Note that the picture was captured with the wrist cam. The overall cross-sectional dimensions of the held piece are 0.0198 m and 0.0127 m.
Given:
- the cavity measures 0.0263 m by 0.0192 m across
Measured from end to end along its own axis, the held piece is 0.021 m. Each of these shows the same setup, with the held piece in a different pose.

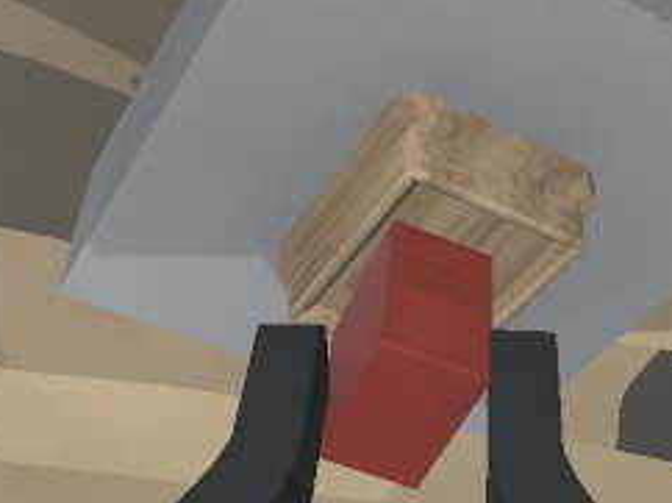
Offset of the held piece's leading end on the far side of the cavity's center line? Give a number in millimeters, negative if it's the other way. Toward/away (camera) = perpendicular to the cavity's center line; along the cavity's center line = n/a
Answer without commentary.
-3.4
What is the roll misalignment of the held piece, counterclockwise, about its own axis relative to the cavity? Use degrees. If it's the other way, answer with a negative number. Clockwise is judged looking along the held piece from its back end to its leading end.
8
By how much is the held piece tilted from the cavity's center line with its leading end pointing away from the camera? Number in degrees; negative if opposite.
9
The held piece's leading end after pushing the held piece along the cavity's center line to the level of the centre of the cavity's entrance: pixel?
[410, 268]

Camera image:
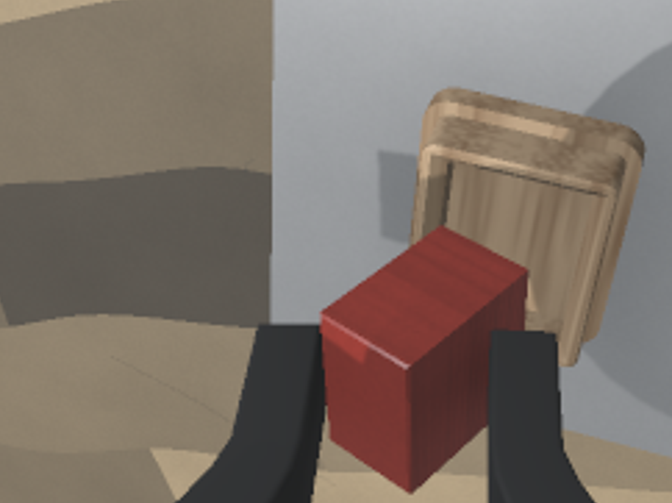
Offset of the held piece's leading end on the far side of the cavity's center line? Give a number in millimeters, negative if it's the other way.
-7.3
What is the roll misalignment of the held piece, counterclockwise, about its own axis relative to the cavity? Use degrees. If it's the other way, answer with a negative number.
6
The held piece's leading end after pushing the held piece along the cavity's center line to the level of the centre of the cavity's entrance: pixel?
[513, 223]

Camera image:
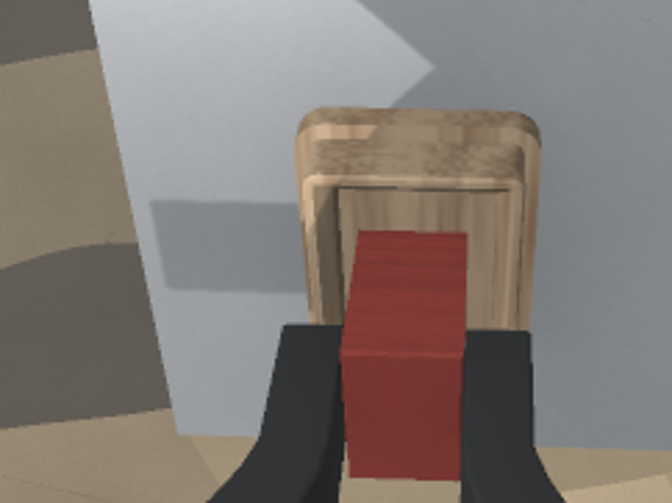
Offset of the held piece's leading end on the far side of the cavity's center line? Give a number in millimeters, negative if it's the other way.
0.0
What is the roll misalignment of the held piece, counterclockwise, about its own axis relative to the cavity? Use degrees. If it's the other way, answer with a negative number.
0
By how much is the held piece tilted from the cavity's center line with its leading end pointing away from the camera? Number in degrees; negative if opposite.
0
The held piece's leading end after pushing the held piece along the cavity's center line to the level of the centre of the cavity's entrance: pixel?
[414, 288]
